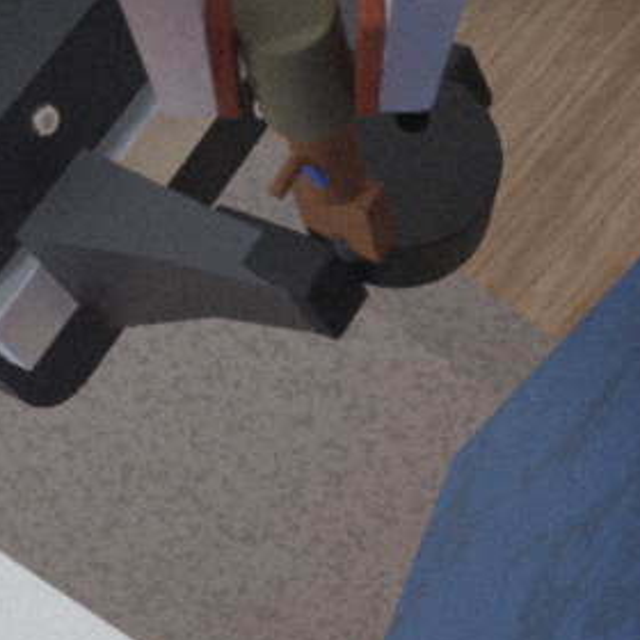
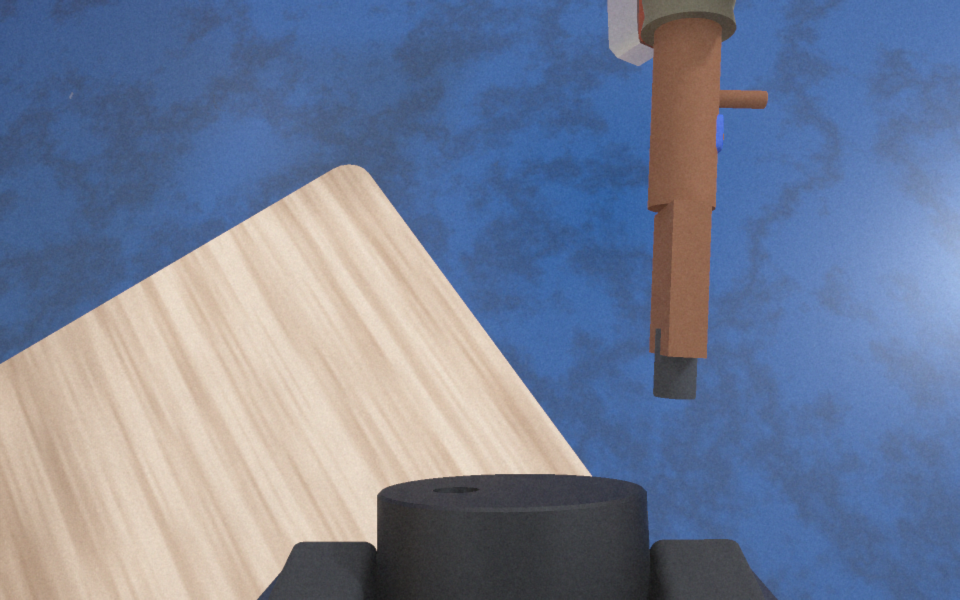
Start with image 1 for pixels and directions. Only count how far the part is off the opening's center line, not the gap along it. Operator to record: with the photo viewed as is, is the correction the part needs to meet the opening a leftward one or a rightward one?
Rightward
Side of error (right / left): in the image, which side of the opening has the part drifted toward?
Left
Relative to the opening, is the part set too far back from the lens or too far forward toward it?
Too far forward toward the lens, 24.8 mm.
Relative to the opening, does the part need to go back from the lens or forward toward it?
Back from the lens, 24.8 mm.
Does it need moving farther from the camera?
Yes.
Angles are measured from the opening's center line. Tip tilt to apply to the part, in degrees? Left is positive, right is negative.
+7°
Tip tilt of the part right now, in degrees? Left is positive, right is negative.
-7°
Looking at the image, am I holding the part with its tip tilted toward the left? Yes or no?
No
